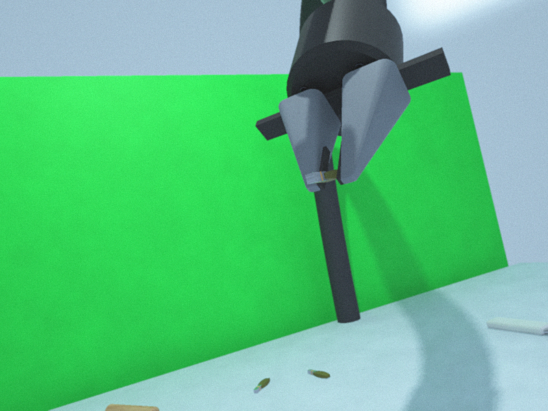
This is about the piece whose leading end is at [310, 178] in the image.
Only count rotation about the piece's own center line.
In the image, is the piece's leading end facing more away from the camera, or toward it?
toward

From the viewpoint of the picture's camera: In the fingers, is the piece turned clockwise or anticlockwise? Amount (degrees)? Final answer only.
1° anticlockwise
